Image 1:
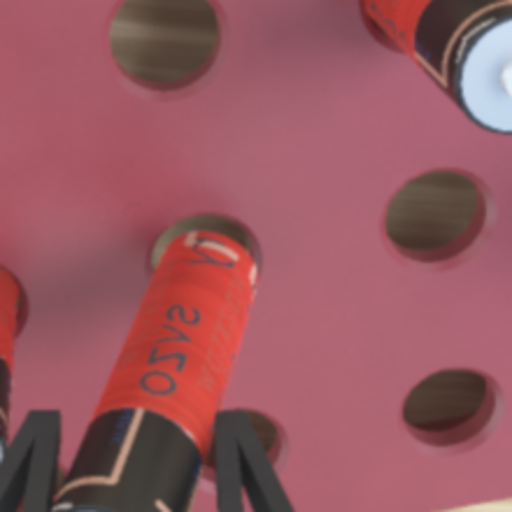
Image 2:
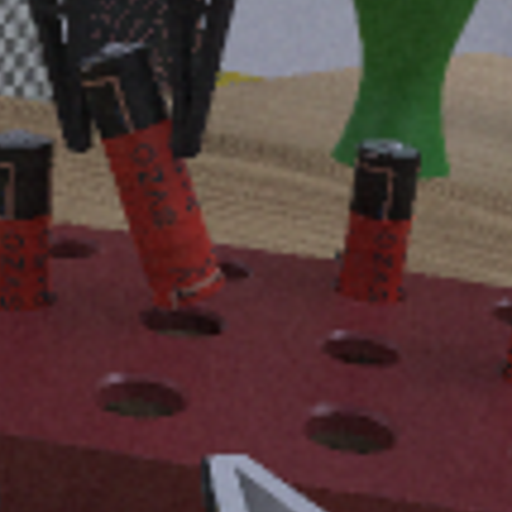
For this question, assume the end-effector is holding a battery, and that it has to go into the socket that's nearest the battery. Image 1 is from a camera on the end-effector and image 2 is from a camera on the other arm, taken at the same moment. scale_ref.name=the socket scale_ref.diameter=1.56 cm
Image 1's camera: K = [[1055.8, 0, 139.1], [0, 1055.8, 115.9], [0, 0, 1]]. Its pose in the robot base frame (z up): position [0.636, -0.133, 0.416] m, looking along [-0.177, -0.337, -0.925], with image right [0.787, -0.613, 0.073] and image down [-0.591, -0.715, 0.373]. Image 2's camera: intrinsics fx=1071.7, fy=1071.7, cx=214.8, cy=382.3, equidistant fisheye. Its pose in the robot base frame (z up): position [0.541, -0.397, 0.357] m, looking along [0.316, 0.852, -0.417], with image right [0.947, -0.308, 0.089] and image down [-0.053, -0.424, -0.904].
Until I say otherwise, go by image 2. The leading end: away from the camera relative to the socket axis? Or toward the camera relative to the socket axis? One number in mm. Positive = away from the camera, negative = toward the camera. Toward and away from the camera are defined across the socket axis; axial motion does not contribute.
1.8
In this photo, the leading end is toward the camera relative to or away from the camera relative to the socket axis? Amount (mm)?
1.8 mm away
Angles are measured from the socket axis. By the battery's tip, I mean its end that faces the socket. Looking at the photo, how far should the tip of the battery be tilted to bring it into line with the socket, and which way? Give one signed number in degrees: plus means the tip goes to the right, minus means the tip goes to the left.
-21.3°
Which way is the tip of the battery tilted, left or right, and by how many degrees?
Right, 21.3 degrees
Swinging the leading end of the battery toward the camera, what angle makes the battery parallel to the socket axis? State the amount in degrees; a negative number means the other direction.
0.4
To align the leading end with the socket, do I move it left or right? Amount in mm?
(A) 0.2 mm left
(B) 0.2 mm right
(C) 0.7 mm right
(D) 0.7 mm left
D
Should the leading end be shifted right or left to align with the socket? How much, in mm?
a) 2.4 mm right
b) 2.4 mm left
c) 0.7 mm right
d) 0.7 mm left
d
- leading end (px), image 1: (209, 271)
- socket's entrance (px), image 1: (203, 264)
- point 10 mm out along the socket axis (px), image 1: (213, 300)
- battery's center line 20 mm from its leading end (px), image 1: (175, 364)
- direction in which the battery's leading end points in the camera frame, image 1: [0.27, -0.48, 0.84]
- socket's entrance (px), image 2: (183, 320)
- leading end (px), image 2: (189, 293)
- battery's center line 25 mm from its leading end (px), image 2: (151, 176)
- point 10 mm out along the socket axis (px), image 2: (187, 273)
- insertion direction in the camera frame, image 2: [-0.09, 0.90, 0.42]
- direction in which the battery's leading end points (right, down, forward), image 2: [0.28, 0.87, 0.41]
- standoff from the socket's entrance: 5.2 mm
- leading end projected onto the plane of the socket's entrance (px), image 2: (187, 317)
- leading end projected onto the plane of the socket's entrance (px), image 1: (204, 253)
